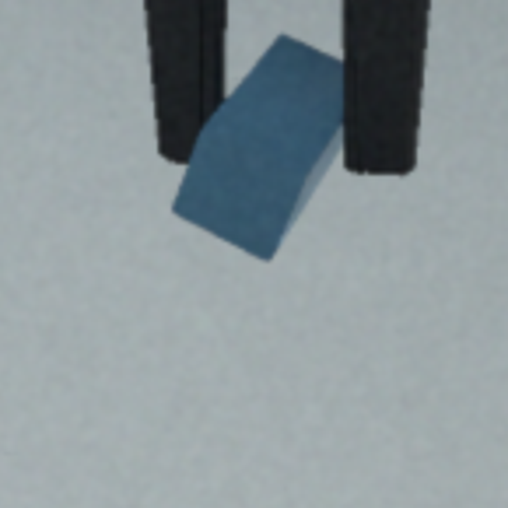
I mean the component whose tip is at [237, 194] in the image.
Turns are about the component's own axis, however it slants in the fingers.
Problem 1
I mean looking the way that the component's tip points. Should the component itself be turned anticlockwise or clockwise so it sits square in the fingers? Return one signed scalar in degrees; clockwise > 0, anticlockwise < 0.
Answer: 27
